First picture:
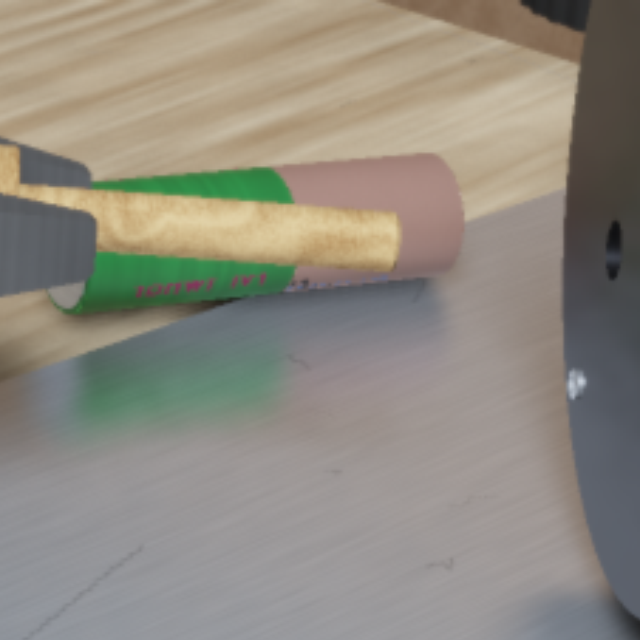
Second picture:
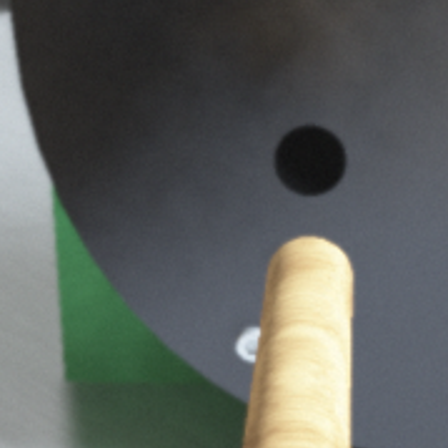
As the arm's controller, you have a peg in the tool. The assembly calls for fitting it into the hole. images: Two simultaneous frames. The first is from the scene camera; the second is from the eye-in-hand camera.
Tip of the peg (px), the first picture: (396, 242)
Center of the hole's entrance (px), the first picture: (613, 250)
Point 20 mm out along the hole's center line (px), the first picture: (475, 244)
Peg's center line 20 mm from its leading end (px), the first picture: (254, 231)
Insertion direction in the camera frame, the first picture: [0.98, 0.02, 0.19]
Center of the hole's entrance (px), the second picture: (310, 161)
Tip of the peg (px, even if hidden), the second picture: (309, 275)
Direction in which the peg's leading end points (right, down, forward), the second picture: [-0.01, -0.56, 0.83]
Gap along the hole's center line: 31.1 mm
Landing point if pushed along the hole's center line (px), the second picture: (301, 166)
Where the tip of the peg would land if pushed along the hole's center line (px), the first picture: (611, 252)
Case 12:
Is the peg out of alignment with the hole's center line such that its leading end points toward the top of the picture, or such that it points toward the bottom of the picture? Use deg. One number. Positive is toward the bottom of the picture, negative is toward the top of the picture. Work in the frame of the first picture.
+1
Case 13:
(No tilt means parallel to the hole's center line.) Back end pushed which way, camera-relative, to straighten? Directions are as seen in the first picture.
Toward the camera.
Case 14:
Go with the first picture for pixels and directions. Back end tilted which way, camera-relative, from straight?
Away from the camera.
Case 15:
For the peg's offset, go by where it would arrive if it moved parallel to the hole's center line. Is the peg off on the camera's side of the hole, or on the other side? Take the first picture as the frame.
the other side
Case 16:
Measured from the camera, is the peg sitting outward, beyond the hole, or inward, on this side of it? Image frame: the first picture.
Outward
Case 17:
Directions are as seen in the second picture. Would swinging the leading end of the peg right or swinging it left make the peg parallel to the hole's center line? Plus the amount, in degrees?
4° left
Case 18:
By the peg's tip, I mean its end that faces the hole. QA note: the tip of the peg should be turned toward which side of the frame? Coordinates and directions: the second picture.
Left
